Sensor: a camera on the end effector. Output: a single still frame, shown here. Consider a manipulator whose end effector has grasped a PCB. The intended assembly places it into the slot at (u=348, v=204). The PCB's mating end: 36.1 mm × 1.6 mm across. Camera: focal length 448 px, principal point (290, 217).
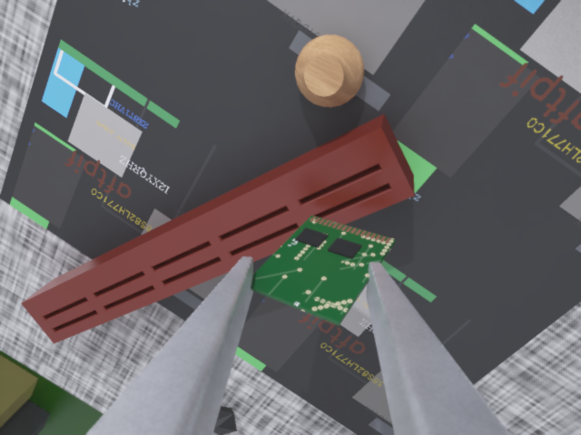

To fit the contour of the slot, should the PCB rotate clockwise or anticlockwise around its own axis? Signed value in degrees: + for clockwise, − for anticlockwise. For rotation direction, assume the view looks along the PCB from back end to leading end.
-30
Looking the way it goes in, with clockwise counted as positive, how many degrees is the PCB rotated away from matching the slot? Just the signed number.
+30
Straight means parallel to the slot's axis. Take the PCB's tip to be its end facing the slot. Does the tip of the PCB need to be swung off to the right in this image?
No.
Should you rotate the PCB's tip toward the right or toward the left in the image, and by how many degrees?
Toward the left, 16°
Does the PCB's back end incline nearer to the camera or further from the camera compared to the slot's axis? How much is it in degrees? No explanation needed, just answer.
Further, 15 degrees
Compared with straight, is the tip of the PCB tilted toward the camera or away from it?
The tip is tilted 15° toward the camera.
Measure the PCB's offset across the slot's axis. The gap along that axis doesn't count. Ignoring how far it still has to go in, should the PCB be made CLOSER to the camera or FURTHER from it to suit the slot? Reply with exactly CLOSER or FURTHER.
CLOSER
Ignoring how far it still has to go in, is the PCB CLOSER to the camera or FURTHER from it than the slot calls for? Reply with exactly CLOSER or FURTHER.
FURTHER
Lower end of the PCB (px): (351, 228)
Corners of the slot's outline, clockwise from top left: (308, 218), (388, 184), (390, 189), (311, 222)
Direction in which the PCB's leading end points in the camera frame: [0.53, -0.51, 0.68]
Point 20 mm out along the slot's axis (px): (342, 224)
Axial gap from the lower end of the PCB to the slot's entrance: 12.2 mm
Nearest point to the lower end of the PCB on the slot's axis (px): (344, 216)
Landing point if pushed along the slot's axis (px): (354, 215)
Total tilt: 22 degrees
